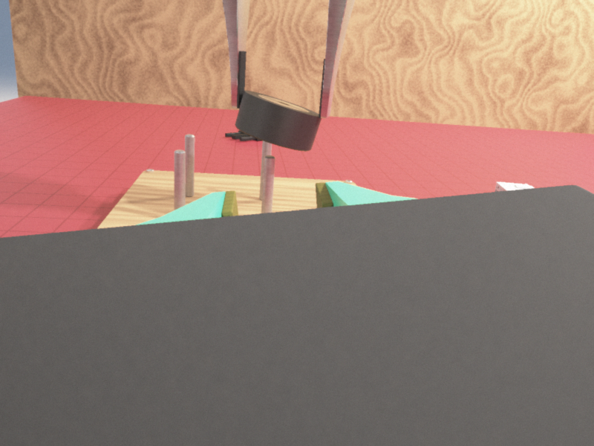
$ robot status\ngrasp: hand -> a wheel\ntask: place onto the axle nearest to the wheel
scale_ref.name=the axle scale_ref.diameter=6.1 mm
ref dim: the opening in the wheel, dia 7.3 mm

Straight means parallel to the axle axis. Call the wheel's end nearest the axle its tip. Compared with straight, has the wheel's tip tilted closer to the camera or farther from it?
Closer to the camera.
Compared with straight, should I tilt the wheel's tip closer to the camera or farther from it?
Farther from the camera.
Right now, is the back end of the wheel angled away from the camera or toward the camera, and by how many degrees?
Away from the camera, 2 degrees
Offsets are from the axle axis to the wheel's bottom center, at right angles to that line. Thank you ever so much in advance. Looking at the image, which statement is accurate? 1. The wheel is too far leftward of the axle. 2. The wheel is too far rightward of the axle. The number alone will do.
2
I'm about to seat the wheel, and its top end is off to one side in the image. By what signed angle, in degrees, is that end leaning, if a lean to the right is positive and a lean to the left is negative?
14°
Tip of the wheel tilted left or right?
Left
